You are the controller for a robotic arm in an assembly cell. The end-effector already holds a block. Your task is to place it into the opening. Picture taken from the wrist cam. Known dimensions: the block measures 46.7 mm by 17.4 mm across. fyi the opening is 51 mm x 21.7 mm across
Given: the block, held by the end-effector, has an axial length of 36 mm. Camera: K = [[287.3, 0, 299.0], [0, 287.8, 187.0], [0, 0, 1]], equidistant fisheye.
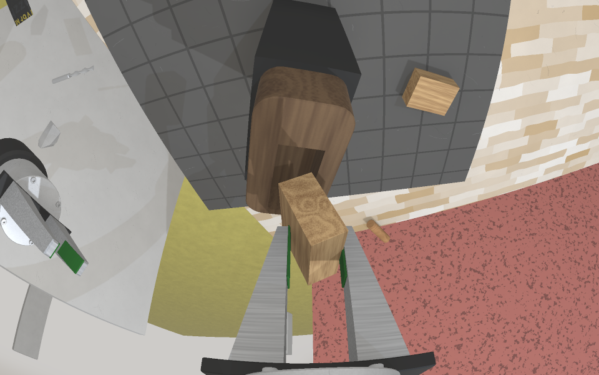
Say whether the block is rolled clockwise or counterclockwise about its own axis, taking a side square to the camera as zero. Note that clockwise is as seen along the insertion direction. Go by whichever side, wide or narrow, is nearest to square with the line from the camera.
clockwise
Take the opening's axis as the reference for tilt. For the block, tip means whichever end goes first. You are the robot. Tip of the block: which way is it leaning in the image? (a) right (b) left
b
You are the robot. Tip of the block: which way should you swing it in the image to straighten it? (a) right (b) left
a
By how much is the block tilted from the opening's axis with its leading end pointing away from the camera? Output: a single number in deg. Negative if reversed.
0.8
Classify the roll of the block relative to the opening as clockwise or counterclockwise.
counterclockwise
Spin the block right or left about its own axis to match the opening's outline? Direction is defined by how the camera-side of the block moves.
right
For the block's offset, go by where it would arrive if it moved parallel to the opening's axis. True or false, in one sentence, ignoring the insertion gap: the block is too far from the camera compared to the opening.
True, it is too far from the camera.
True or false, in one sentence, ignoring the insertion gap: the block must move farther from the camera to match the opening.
False, it must not move farther from the camera.
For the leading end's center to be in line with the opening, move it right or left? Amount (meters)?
0.0017 m left
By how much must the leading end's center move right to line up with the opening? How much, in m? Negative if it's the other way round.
-0.0017
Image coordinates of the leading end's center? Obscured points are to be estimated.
(295, 206)
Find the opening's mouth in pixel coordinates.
(292, 183)
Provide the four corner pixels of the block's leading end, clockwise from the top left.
(278, 183), (311, 172), (309, 223), (282, 233)
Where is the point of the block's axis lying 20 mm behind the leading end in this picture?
(311, 235)
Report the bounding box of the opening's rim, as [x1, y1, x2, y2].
[267, 144, 325, 213]
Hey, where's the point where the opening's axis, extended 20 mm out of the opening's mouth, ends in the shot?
(292, 215)
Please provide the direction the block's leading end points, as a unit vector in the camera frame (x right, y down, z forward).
[-0.41, -0.70, 0.58]
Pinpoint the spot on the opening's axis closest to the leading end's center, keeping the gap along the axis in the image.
(292, 191)
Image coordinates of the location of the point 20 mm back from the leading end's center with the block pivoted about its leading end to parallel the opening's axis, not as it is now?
(295, 238)
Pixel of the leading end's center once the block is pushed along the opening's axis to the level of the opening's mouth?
(295, 198)
